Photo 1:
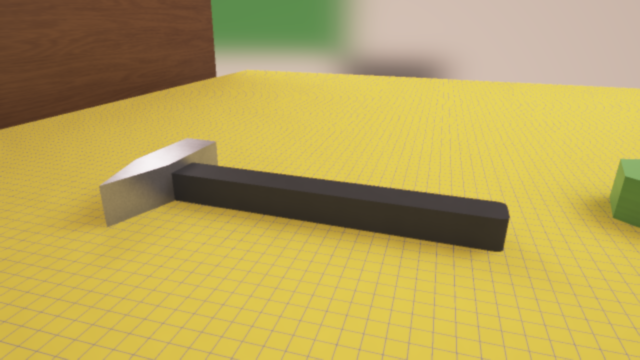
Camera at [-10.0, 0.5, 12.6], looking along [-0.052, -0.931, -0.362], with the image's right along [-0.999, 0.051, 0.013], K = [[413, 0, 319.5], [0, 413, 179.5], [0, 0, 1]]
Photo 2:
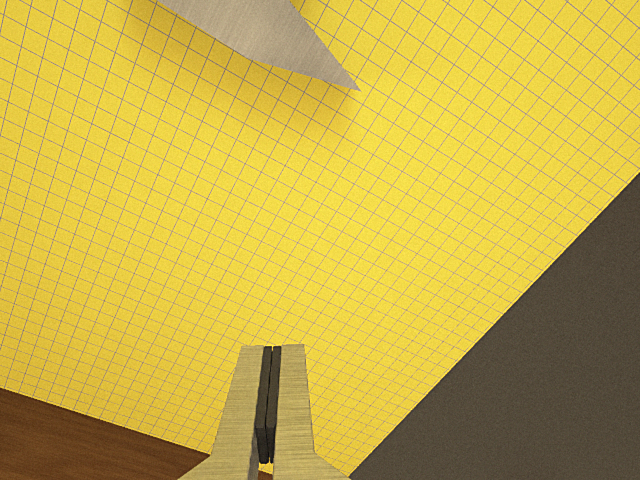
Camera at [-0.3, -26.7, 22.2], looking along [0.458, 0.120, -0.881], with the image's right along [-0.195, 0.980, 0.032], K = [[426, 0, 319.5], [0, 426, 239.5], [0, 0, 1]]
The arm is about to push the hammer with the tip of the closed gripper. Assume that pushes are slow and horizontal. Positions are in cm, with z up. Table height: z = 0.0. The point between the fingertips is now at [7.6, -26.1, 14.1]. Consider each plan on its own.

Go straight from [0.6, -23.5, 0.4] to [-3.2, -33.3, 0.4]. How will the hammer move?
It slides, and turns counterclockwise by about 30° (seen from above).

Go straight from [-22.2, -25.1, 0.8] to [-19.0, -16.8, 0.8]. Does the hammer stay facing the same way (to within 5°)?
No

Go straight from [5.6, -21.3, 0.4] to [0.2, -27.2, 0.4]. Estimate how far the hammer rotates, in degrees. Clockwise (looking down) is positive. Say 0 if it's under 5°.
-16

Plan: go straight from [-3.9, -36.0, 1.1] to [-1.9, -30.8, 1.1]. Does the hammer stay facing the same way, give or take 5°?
Yes

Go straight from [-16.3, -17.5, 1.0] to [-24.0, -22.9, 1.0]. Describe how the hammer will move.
It slides, and turns counterclockwise by about 10° (seen from above).

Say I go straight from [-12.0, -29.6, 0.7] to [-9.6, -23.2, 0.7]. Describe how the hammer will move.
It slides, and turns clockwise by about 25° (seen from above).

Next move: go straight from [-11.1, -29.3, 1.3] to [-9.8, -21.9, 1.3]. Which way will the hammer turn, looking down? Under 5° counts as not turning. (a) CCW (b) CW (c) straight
b

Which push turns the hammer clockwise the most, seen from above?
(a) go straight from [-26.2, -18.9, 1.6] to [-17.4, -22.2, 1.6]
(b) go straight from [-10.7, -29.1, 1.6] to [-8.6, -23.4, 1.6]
(b)
